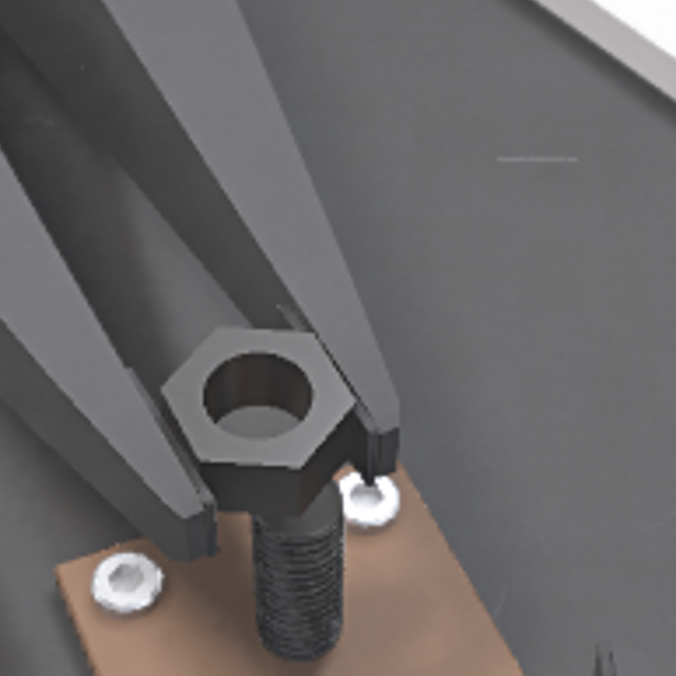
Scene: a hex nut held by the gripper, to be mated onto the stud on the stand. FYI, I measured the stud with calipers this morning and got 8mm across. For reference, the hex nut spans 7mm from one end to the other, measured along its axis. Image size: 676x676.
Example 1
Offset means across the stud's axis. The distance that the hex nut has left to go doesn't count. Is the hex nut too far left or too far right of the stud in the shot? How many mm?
Left, 3 mm
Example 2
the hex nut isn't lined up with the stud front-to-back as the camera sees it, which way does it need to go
back, away from the camera
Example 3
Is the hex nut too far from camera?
No
